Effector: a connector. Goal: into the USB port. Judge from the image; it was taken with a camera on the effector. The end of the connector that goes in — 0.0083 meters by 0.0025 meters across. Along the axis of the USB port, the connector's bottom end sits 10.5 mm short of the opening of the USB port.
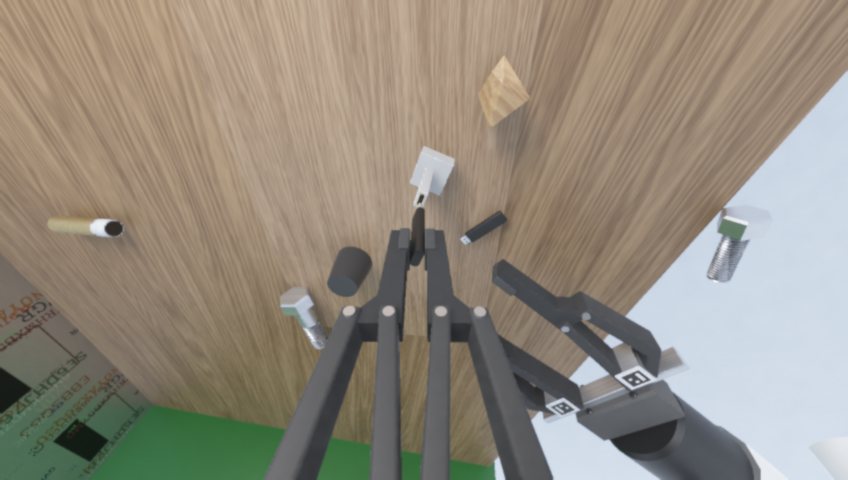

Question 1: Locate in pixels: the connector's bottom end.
(418,208)
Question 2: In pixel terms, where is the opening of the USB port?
(420,200)
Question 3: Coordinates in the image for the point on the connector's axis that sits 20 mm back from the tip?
(417,228)
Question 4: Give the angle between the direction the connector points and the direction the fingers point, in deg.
1 deg
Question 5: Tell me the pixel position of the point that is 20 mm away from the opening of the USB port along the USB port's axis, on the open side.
(416,215)
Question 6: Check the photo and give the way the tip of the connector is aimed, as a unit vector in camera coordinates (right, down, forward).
[0.00, -0.67, 0.74]
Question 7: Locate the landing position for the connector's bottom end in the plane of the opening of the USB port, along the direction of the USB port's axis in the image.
(420,200)
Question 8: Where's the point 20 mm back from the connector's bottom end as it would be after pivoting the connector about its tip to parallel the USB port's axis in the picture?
(413,225)
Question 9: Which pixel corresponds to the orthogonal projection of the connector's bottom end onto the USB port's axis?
(418,207)
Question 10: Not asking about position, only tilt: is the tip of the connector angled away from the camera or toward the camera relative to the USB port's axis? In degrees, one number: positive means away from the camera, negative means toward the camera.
-3
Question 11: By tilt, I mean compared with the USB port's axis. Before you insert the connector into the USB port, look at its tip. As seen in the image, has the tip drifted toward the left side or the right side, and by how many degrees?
The left side, 8 degrees
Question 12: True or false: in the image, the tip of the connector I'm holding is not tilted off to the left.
False
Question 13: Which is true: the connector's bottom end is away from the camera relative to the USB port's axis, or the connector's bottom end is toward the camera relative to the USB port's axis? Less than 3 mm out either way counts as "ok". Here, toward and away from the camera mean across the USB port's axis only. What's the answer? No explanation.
ok
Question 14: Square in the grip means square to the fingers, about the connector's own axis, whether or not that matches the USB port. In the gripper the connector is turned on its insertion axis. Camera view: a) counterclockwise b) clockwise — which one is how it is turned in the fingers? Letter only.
b
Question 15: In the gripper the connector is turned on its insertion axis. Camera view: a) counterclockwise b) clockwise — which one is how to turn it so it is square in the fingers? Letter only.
a
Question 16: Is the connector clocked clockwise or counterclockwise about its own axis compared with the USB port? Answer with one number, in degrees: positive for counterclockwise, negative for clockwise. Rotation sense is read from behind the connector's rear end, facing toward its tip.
0
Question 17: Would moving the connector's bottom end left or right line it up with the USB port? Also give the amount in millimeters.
0 mm
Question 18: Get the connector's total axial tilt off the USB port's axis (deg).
8 deg
